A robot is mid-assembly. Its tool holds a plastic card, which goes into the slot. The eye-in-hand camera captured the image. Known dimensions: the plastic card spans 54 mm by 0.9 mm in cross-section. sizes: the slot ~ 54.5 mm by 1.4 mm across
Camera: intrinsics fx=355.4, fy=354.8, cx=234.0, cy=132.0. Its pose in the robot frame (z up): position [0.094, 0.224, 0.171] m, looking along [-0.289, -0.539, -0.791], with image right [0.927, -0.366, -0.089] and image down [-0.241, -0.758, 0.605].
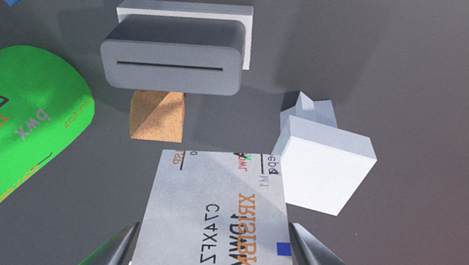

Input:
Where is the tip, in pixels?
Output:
(221, 152)
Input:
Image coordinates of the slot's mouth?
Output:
(168, 66)
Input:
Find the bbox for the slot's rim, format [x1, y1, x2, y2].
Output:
[117, 61, 220, 71]
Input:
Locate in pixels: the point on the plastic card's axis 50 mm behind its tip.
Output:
(213, 246)
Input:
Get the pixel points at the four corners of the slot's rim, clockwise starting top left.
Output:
(117, 61), (220, 68), (220, 71), (118, 63)
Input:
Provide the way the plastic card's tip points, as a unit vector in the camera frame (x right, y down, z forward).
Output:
[0.02, -0.61, 0.79]
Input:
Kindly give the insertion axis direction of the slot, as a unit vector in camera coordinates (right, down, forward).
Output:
[0.09, -0.61, 0.79]
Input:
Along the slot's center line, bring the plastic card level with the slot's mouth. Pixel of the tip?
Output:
(229, 109)
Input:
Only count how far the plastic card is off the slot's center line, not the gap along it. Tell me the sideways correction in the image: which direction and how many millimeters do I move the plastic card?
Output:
Left, 37 mm
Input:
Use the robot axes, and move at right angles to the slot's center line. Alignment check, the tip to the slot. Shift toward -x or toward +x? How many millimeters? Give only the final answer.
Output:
-x, 20 mm
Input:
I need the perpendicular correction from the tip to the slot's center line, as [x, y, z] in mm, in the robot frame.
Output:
[-19.6, 34.0, 0.0]
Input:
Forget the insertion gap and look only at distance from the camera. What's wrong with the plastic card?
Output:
Too far from the camera.
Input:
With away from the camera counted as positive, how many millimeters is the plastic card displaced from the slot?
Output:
13 mm
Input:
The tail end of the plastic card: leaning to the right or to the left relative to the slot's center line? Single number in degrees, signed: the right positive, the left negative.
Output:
4
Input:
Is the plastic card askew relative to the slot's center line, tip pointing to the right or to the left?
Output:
Left
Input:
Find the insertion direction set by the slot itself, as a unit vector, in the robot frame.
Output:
[0.00, 0.00, -1.00]
